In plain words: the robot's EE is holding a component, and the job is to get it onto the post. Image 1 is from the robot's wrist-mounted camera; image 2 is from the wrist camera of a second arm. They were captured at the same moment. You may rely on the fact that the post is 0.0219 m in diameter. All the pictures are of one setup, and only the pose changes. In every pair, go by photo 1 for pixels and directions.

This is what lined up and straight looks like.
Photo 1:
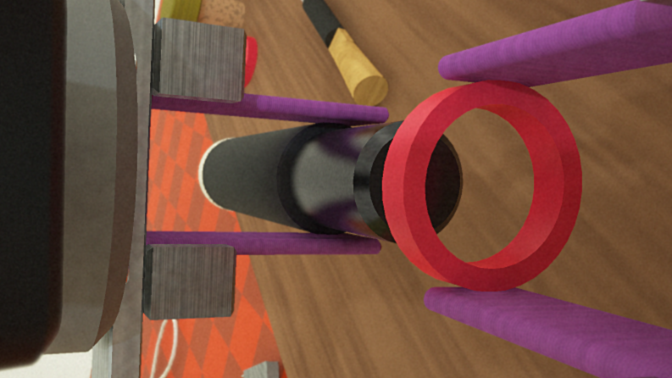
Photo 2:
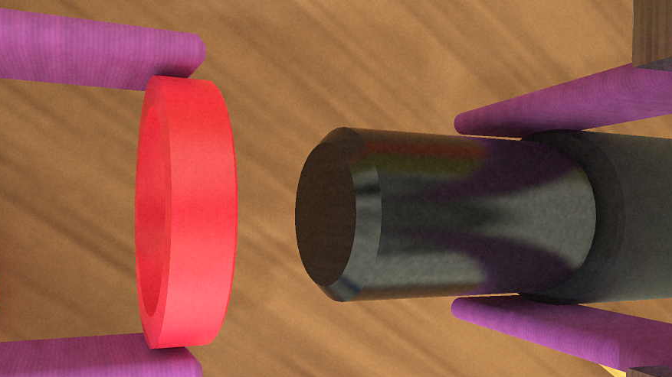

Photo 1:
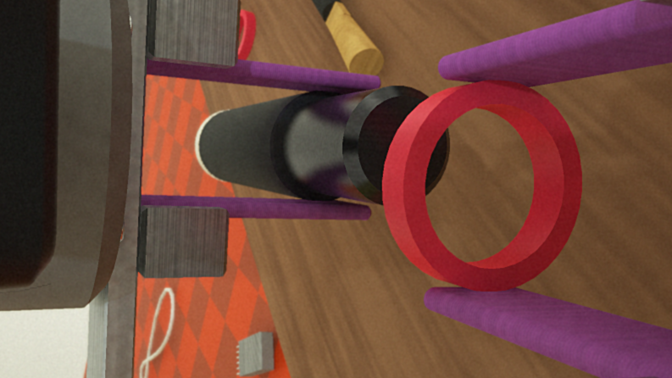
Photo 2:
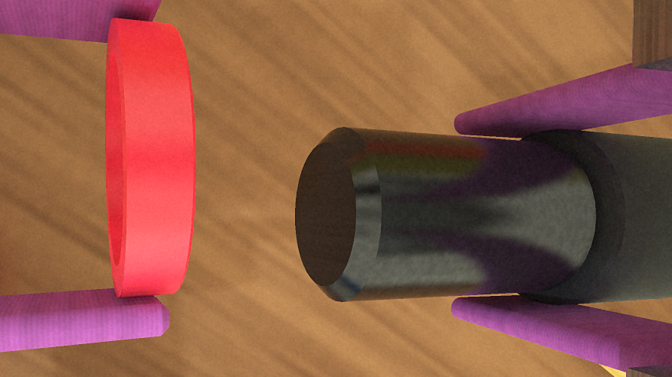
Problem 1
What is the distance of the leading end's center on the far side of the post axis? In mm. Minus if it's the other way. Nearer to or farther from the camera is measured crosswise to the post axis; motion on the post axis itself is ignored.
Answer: 1

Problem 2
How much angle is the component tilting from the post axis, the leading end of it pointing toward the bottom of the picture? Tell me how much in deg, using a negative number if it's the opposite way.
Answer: 1.9

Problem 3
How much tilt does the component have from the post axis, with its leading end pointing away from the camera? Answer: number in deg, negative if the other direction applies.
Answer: 0.1
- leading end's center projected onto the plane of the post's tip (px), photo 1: (404, 179)

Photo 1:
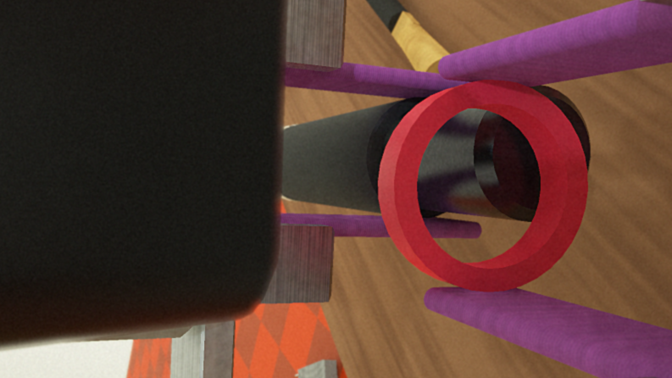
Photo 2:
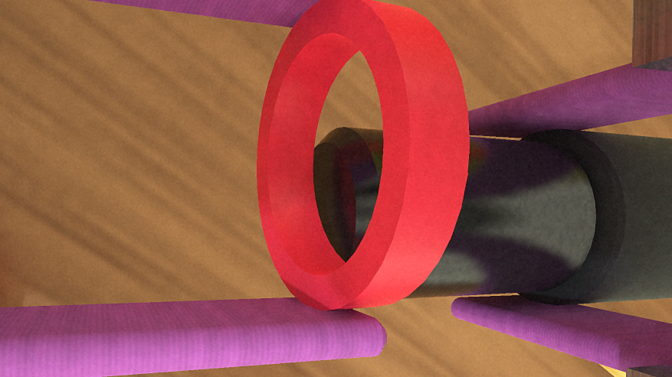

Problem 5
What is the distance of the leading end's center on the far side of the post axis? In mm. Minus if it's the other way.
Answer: -13

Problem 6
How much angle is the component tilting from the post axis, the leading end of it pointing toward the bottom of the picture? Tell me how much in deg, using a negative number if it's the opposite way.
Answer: 0.7

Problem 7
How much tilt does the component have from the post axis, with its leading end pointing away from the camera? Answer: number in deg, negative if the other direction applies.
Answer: 4.0
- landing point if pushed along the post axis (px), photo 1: (466, 185)

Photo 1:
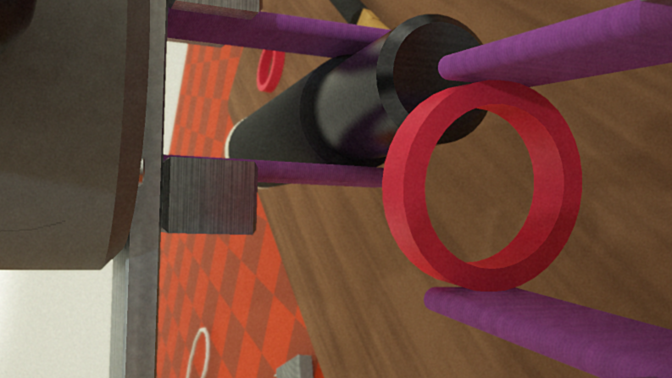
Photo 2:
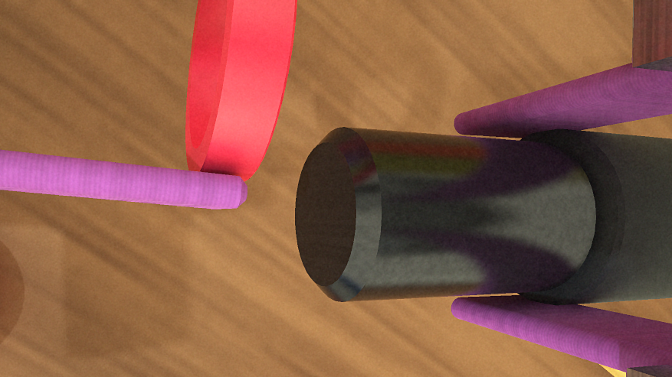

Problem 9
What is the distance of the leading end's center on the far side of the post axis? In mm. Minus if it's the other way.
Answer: -5

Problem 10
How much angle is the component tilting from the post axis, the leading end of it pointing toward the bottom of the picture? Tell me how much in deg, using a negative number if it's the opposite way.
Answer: -5.1

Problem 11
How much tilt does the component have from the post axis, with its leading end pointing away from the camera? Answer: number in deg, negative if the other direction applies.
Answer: -2.1
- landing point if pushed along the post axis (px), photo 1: (438, 188)

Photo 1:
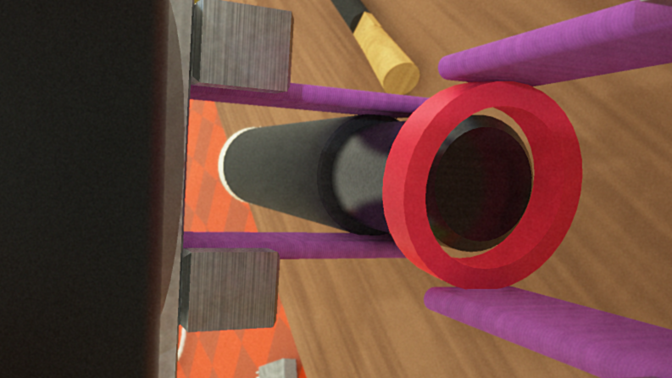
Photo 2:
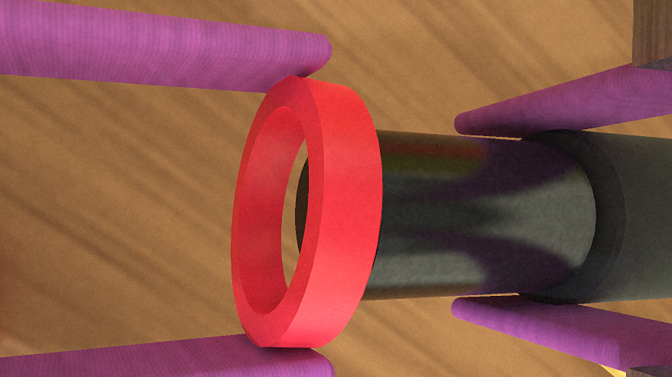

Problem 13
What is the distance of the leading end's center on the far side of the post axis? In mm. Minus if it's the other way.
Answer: -5

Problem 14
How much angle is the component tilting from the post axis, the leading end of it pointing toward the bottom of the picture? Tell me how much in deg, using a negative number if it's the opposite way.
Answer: -5.4

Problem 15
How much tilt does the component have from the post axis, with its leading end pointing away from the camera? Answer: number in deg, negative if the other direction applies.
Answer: -0.9
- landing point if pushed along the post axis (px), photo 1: (458, 182)
